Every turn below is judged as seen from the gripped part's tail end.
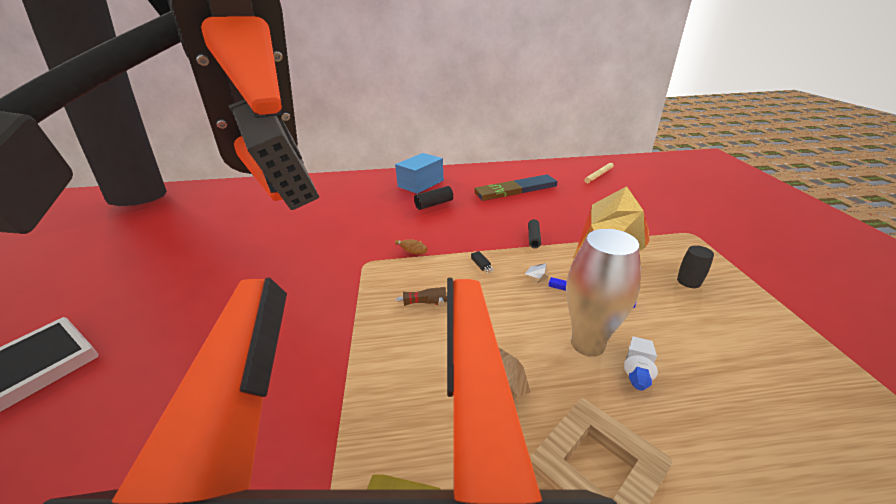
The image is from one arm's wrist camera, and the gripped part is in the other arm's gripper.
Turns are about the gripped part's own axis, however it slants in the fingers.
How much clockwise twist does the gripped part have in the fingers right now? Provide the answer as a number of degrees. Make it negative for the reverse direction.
+18
